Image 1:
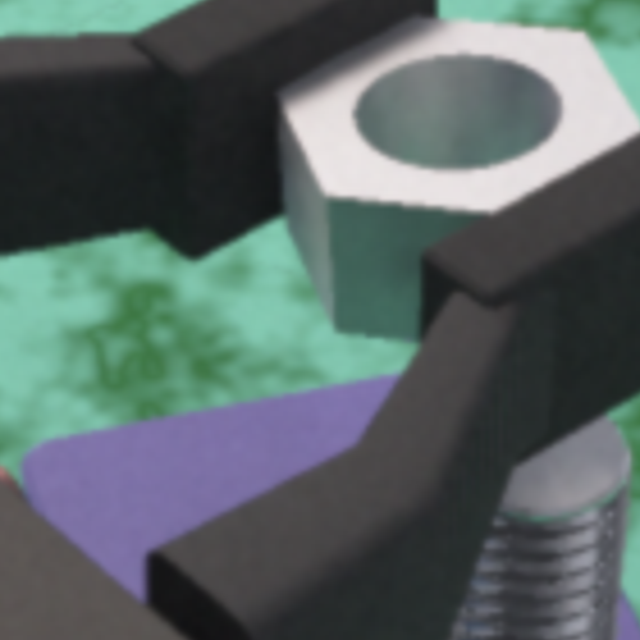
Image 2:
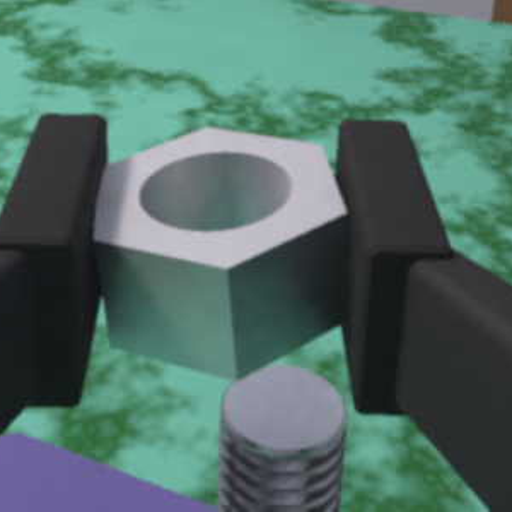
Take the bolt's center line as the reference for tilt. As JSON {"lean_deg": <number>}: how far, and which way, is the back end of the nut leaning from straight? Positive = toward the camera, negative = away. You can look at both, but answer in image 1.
{"lean_deg": -4}

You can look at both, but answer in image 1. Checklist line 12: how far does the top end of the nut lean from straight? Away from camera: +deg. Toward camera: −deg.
4°

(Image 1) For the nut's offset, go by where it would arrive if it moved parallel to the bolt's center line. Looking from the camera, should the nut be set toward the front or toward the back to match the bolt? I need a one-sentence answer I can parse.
It should be set toward the front.

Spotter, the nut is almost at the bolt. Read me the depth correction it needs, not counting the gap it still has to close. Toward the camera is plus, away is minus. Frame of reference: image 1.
+3.6 mm

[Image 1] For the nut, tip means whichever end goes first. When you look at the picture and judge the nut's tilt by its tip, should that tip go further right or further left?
The tip should go further left.

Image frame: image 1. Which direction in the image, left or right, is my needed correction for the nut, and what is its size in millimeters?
Right, 7.0 mm

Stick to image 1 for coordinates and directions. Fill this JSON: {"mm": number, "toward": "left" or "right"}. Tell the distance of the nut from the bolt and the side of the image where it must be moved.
{"mm": 7.0, "toward": "right"}

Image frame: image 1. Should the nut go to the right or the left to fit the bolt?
It should go to the right.
